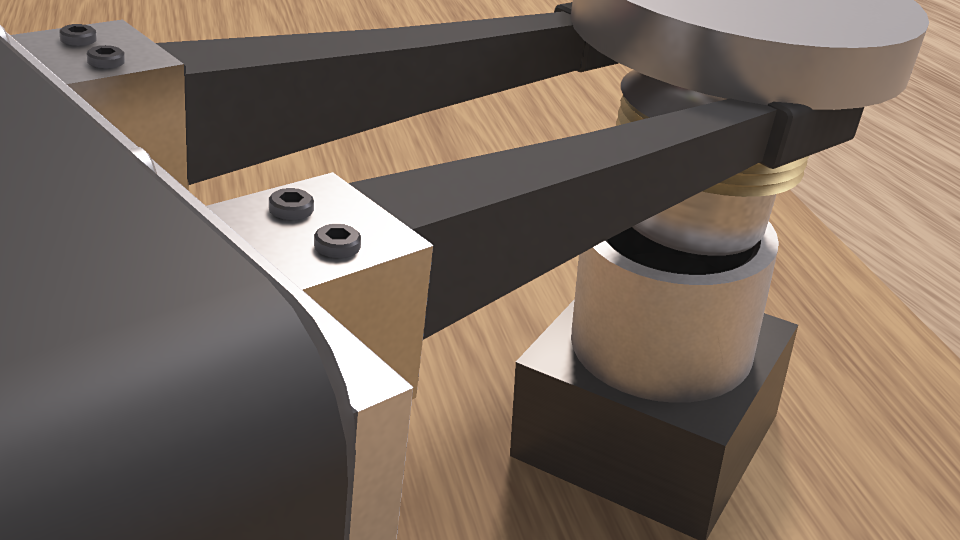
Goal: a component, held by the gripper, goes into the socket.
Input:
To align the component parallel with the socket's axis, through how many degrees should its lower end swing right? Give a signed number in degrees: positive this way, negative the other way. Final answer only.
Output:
4
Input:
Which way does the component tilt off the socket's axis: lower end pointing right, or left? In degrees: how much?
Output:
Left, 4°
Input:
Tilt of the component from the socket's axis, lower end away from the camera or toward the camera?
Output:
Toward
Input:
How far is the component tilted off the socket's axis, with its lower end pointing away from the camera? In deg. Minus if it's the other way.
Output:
-3
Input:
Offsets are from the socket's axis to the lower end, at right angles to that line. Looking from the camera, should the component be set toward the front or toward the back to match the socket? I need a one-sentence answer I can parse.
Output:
It should be set toward the front.
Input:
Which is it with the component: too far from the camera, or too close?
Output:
Too far from the camera, 2.4 mm.
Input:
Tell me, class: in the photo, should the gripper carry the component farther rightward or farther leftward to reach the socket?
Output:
It should carry it farther leftward.
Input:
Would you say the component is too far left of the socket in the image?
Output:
No
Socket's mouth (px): x=679, y=229
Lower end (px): x=690, y=218
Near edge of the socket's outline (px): x=672, y=269
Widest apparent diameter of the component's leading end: 141 px
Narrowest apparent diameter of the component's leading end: 63 px
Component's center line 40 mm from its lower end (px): x=742, y=15
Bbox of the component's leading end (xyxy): [621, 185, 759, 255]
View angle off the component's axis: 63°
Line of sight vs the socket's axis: 59°
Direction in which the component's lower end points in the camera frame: [-0.12, 0.85, 0.52]
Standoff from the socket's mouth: 1.4 mm
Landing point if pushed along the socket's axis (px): x=689, y=224
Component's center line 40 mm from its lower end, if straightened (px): x=723, y=16
